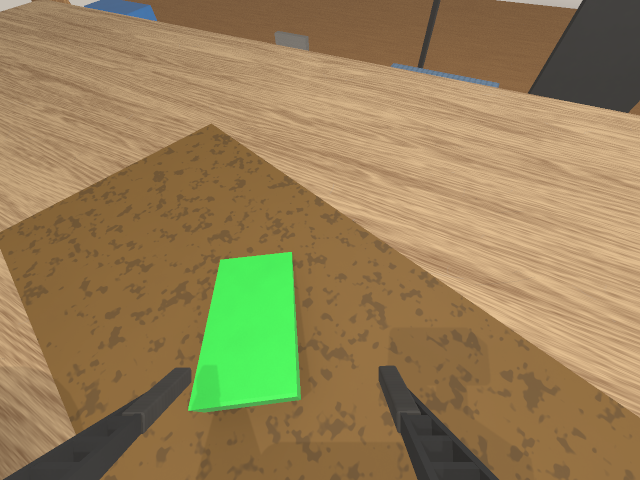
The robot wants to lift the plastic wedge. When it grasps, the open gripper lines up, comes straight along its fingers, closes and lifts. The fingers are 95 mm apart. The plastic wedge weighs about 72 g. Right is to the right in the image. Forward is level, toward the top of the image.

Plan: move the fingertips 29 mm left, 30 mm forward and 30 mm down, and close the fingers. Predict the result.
It's held firmly, and lifts cleanly.
